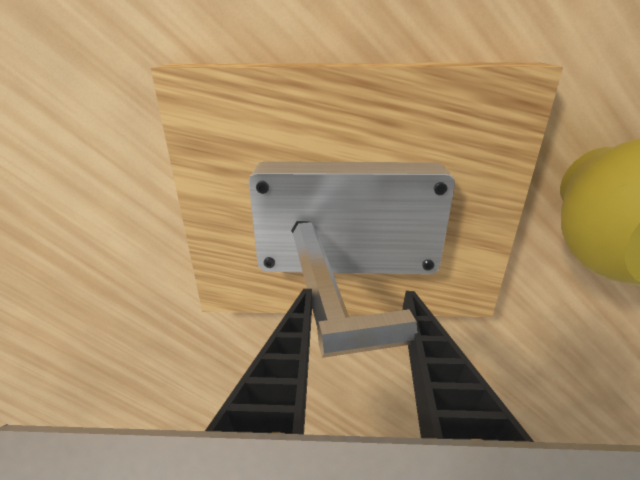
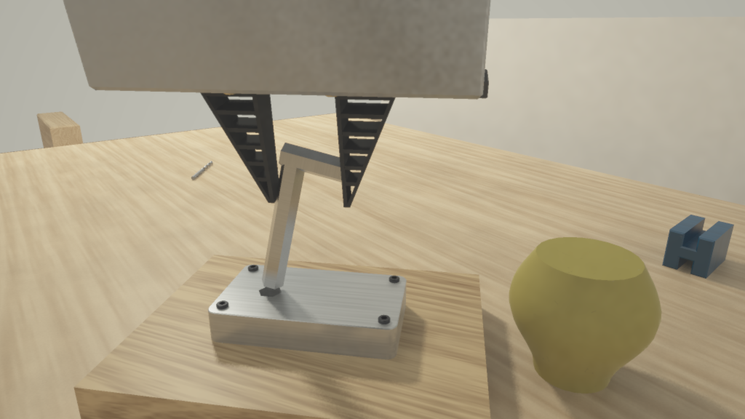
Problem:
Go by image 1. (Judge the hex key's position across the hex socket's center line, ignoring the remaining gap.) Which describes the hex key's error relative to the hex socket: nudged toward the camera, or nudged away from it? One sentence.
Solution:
It's nudged toward the camera.
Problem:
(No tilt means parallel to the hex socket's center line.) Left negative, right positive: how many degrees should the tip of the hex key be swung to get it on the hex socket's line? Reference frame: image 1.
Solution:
13°
